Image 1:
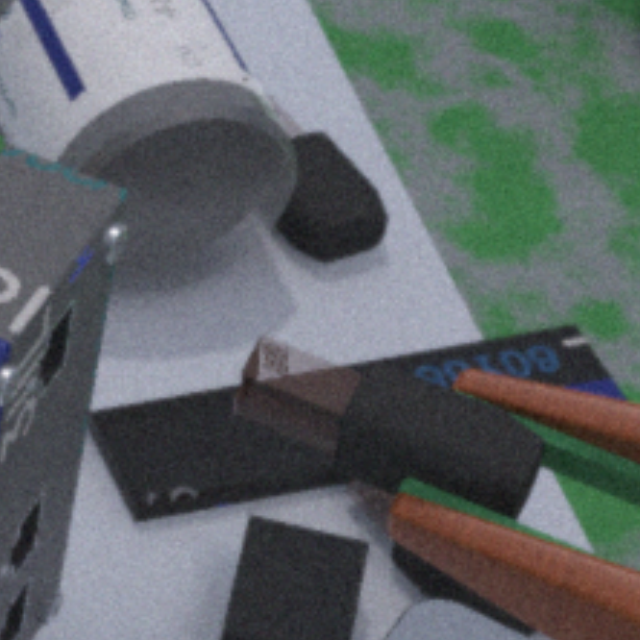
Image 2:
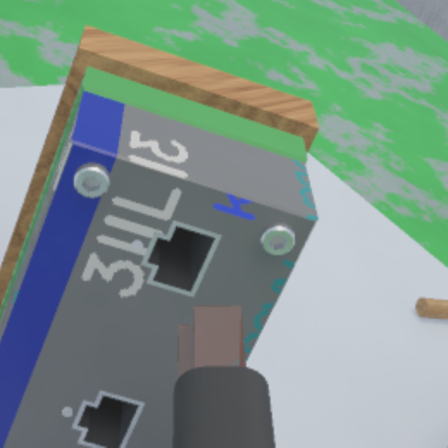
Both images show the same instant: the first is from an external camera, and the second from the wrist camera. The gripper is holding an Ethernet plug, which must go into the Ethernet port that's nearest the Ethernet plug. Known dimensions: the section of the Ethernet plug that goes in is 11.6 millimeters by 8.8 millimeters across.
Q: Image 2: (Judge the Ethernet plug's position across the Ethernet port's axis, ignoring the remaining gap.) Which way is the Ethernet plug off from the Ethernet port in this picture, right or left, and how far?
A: Right, 5.0 mm
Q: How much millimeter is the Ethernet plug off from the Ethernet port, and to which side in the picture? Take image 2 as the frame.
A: 5.0 mm to the right
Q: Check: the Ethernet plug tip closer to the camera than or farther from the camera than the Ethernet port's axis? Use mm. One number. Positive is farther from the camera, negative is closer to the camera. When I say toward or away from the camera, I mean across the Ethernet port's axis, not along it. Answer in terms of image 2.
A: -6.3
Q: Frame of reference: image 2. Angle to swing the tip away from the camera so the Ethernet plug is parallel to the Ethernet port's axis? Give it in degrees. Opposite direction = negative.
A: 0
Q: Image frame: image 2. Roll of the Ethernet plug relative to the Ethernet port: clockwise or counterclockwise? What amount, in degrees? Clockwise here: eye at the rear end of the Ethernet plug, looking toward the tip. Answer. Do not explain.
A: Counterclockwise, 20°
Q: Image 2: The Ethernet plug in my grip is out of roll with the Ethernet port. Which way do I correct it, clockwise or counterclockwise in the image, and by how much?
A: Clockwise, by 20°.
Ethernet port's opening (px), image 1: [57, 348]
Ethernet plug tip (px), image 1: [250, 372]
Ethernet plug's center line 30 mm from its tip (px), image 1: [461, 459]
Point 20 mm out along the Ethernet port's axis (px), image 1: [187, 402]
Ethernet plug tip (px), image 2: [217, 337]
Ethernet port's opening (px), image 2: [183, 259]
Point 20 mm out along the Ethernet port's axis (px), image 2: [183, 339]
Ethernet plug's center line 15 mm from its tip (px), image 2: [220, 419]
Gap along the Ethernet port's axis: 27.0 mm
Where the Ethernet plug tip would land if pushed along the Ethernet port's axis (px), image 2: [212, 228]
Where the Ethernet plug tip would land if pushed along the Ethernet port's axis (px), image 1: [70, 299]
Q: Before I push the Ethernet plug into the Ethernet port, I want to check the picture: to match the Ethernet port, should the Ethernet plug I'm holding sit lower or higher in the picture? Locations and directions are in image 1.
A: lower
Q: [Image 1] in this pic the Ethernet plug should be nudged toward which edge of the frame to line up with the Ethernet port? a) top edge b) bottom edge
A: b
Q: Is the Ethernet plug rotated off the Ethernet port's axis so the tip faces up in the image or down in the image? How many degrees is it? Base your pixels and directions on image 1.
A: 0°
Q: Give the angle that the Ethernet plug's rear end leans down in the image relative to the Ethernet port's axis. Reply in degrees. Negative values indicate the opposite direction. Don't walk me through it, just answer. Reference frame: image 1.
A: 0
